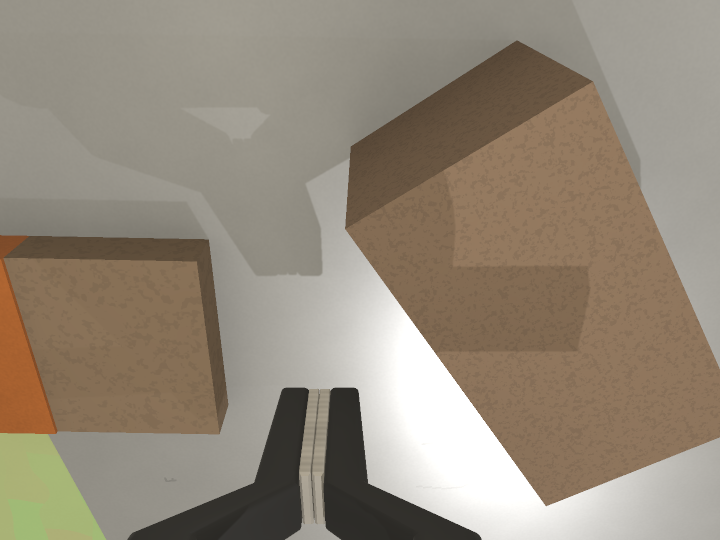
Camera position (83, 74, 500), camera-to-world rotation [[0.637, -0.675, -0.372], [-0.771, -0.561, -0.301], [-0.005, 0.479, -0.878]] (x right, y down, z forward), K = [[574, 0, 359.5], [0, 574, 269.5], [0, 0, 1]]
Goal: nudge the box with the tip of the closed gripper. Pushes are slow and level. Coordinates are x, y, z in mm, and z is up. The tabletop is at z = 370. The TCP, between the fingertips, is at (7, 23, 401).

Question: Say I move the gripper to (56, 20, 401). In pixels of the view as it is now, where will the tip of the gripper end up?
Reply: (486, 277)

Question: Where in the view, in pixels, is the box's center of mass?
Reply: (531, 275)

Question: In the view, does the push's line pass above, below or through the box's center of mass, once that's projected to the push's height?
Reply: Above it

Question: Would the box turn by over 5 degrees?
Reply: Yes
